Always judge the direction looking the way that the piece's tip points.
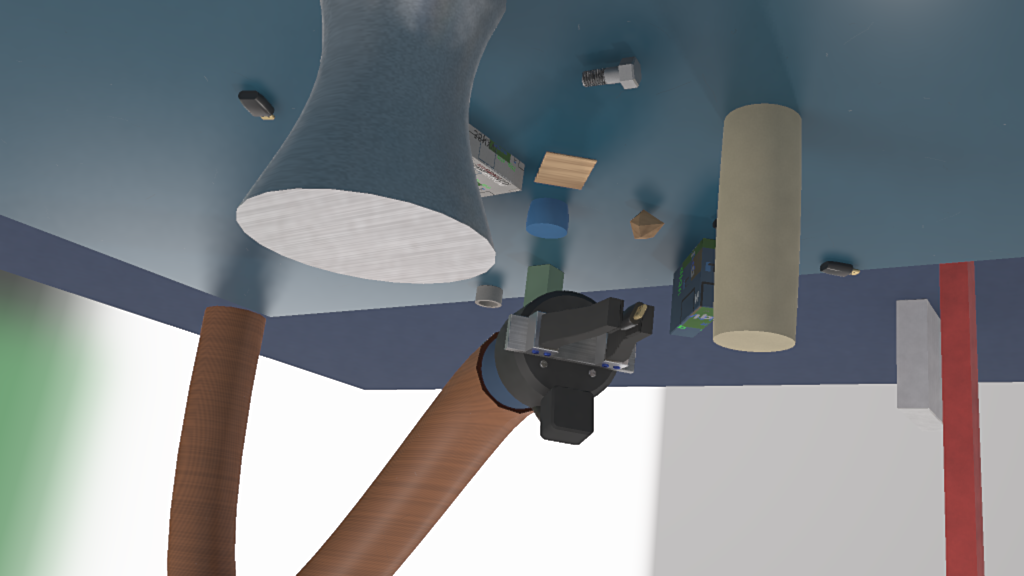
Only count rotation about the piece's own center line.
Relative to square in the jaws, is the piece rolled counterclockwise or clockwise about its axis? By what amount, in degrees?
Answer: counterclockwise, 21°
